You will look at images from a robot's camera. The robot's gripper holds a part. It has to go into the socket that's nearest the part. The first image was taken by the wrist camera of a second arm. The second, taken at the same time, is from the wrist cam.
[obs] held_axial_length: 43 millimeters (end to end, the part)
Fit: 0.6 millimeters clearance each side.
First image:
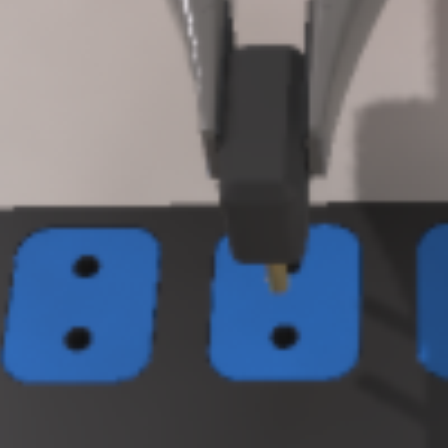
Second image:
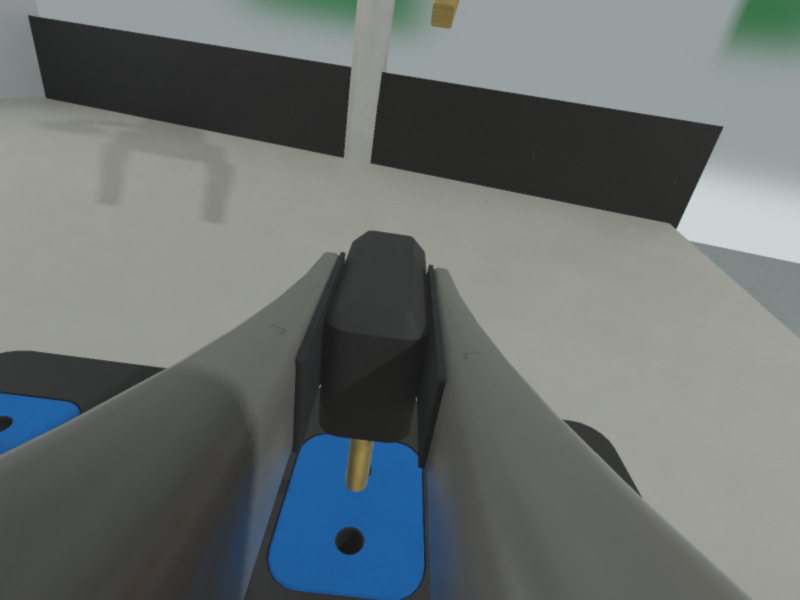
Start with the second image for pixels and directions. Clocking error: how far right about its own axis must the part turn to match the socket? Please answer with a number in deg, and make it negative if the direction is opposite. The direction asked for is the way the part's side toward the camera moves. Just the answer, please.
0
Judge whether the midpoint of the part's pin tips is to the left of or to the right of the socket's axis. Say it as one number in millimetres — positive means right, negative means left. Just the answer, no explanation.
-0.4
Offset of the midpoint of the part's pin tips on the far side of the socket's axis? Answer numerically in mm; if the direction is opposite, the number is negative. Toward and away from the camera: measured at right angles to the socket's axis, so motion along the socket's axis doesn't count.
-0.5
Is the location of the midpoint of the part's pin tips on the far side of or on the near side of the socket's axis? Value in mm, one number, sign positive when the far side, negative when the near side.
-0.5
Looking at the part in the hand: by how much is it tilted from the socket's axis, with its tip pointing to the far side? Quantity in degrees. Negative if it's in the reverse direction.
0
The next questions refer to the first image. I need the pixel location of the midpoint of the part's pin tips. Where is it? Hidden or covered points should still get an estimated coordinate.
[280, 249]
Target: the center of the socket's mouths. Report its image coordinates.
[286, 299]
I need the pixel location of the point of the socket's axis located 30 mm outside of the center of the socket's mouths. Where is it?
[274, 217]
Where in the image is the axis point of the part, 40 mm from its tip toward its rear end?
[262, 123]
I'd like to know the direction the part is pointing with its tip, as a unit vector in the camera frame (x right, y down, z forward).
[0.04, 0.47, 0.88]
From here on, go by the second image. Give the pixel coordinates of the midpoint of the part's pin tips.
[361, 446]
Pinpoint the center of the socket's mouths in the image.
[355, 501]
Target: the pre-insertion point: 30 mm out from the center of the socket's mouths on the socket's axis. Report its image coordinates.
[368, 404]
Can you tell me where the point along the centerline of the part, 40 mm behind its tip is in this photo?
[384, 279]
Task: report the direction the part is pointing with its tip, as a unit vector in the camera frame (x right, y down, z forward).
[-0.14, 0.88, 0.45]
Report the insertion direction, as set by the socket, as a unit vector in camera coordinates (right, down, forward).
[-0.14, 0.88, 0.46]
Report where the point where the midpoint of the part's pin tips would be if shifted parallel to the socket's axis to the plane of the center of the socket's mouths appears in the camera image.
[353, 503]
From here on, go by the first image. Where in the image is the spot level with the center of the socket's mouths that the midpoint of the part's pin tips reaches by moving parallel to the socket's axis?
[287, 298]
